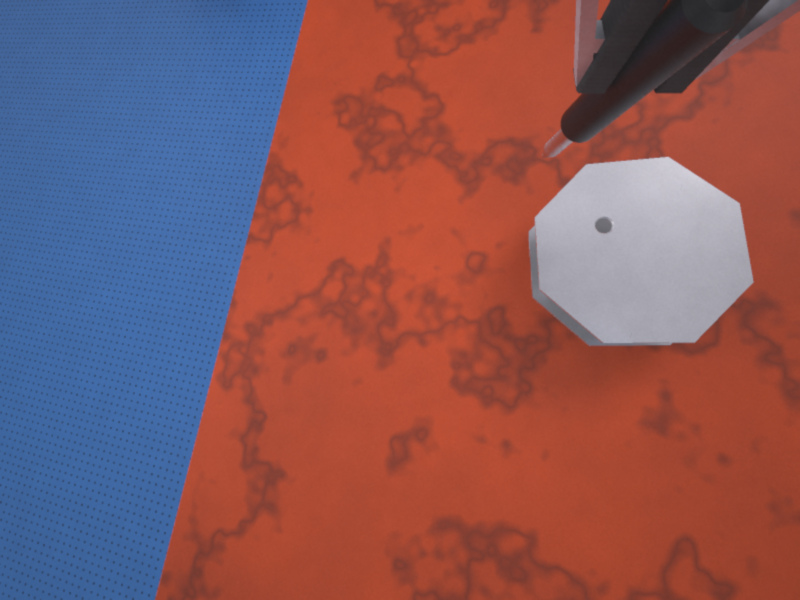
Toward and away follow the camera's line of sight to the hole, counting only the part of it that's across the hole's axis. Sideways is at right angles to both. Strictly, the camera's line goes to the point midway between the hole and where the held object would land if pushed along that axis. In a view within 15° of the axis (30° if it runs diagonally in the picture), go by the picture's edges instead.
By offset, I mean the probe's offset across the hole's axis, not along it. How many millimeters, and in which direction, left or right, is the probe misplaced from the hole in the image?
33.3 mm, left
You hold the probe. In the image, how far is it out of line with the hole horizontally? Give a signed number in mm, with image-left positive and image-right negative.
+33.3 mm
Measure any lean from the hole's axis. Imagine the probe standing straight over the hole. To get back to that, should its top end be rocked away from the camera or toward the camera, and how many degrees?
Away from the camera, 4.1 degrees.
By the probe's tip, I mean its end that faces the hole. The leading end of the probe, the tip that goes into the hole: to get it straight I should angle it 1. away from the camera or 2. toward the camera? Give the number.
2
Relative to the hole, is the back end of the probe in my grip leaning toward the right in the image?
Yes
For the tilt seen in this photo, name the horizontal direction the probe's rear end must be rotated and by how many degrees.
Left, 15.3°
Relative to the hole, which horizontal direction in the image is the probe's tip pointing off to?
Left
